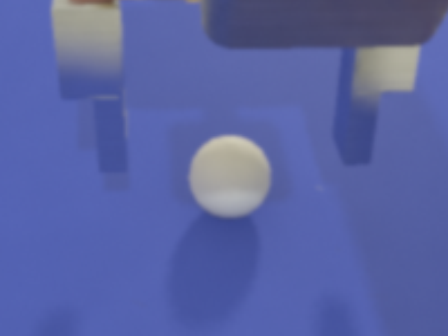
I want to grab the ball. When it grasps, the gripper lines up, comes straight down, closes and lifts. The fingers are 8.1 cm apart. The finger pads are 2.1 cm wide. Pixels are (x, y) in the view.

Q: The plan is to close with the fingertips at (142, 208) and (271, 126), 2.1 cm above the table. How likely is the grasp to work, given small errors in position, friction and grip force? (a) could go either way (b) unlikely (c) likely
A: a
